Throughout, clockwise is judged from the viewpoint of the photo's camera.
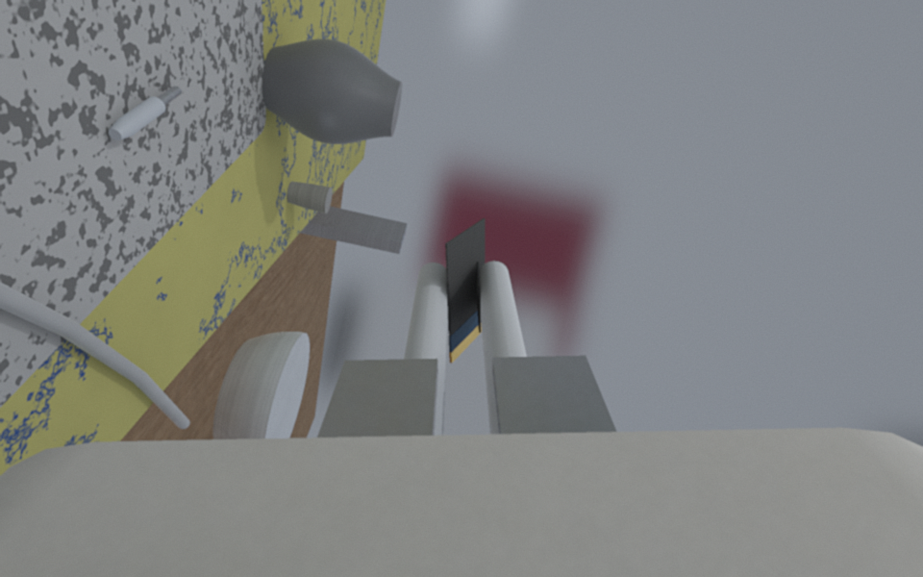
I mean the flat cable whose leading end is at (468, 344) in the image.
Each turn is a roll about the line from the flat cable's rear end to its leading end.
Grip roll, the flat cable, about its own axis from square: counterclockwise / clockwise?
Clockwise
